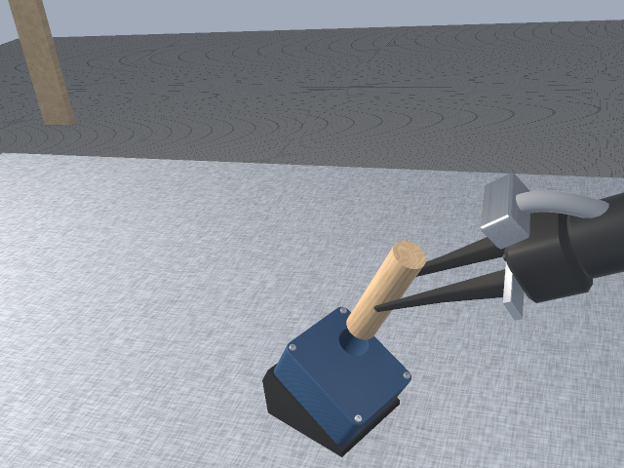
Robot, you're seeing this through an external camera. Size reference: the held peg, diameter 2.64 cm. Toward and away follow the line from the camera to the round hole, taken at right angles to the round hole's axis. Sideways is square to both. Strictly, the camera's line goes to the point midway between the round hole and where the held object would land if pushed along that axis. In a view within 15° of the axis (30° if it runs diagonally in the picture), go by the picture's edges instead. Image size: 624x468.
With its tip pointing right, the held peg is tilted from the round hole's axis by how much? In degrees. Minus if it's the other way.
0

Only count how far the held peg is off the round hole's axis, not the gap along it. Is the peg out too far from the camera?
Yes

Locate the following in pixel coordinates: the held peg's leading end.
(361, 326)

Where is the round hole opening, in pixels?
(353, 341)

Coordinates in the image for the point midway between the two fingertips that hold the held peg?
(378, 295)

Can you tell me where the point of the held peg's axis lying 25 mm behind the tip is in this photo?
(372, 309)

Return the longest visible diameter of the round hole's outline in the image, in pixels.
32

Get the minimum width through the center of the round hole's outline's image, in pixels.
25

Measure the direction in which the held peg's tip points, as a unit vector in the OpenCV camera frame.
[-0.30, 0.62, 0.72]

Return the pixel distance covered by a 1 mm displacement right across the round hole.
1.2

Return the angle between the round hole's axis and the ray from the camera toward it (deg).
37

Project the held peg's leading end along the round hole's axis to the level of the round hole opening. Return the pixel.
(355, 335)
